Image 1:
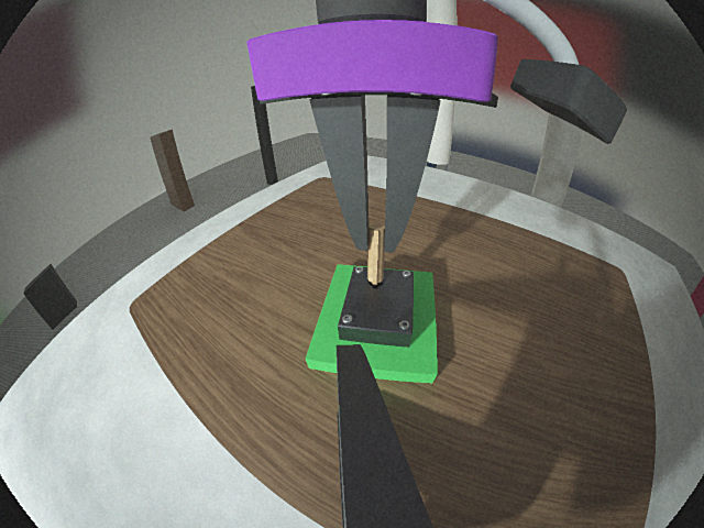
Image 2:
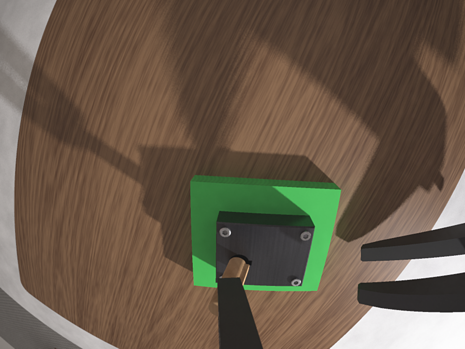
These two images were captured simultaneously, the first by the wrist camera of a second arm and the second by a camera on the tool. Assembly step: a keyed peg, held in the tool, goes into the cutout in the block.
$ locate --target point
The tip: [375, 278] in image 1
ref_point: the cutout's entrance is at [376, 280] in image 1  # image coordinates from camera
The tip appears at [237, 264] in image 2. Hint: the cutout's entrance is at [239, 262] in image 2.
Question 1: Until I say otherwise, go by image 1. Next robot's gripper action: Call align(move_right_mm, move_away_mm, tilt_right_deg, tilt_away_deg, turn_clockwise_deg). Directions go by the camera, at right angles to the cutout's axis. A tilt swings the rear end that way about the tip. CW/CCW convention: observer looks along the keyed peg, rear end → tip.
align(0.6, -0.9, 0, -11, 1)
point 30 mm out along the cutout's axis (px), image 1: [377, 248]
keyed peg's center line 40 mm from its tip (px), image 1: [377, 228]
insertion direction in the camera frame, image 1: [0.04, 0.77, 0.64]
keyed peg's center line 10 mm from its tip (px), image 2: [233, 273]
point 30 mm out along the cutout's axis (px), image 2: [236, 294]
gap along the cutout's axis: 1.1 mm
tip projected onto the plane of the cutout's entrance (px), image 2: [237, 263]
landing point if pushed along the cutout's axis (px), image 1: [375, 280]
